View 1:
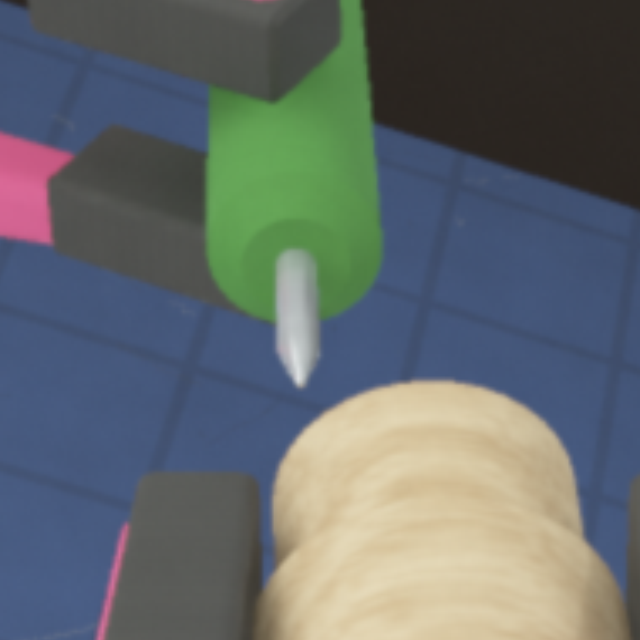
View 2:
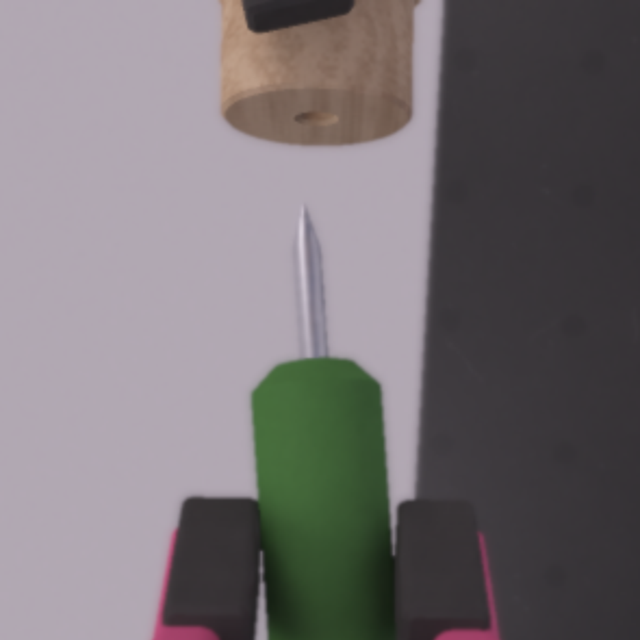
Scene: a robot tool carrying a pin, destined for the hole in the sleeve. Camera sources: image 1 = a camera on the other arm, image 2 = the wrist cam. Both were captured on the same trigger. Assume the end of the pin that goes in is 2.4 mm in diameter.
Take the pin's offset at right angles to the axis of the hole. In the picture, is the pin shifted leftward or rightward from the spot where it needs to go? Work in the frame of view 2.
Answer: It's shifted leftward.

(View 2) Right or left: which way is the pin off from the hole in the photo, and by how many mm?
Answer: Left, 1 mm

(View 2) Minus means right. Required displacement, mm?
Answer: -1 mm

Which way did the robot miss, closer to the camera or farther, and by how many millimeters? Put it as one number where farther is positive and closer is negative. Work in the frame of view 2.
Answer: -6 mm

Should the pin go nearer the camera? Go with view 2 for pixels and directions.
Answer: No

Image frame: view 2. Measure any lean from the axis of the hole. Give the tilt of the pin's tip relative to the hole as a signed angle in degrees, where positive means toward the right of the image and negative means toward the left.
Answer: -5°

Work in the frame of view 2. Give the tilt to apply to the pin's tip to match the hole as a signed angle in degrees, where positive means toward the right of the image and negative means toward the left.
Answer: +5°

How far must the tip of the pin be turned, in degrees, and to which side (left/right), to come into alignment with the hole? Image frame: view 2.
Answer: 5 degrees, right
